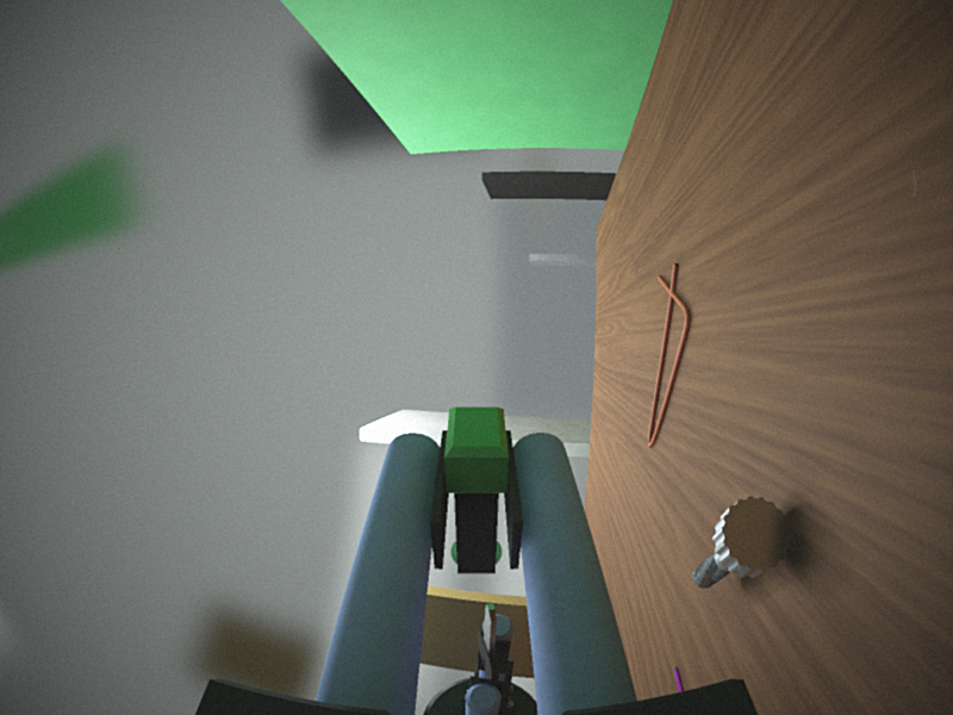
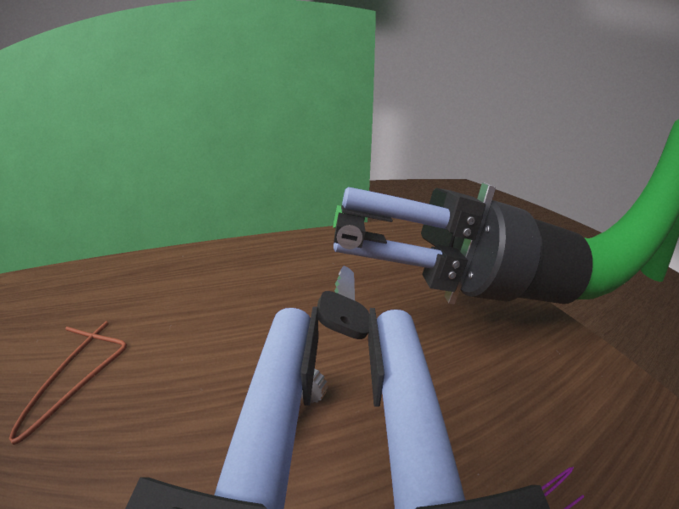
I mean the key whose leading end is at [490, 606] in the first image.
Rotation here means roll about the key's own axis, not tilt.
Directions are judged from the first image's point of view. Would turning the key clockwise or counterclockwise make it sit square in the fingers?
Clockwise
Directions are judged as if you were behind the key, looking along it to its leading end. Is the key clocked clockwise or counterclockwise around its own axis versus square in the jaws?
Clockwise
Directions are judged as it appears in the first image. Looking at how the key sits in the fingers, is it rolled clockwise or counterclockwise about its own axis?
Counterclockwise
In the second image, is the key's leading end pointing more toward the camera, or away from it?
Away
